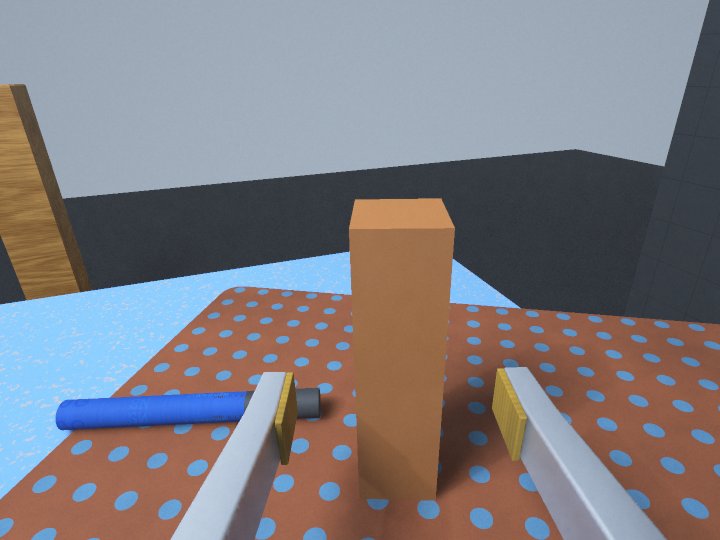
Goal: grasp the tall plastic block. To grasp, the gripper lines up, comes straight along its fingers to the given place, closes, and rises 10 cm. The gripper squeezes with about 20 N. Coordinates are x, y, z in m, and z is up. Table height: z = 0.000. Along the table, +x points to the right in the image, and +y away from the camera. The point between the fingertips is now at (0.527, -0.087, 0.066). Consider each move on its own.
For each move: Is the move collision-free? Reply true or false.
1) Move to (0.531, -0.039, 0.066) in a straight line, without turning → true
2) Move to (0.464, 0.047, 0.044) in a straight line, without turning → false
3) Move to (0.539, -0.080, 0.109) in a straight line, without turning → true
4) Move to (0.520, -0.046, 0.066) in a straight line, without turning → true
